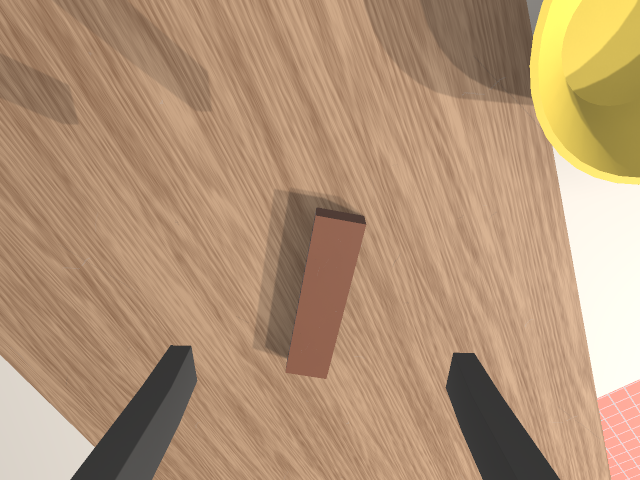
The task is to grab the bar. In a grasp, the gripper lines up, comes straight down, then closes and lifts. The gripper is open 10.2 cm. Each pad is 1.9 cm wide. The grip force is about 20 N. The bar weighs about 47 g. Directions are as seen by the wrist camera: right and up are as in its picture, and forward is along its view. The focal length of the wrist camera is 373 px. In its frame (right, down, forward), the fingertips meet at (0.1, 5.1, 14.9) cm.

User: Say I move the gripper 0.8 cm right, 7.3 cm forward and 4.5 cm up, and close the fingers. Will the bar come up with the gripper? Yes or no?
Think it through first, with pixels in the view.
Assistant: Open fingertips: (249, 248) and (420, 252)
Their height above the table: 1.8 cm
Way in: clear.
Between the pads: nothing. They close 0.4 cm short of it.
Answer: No
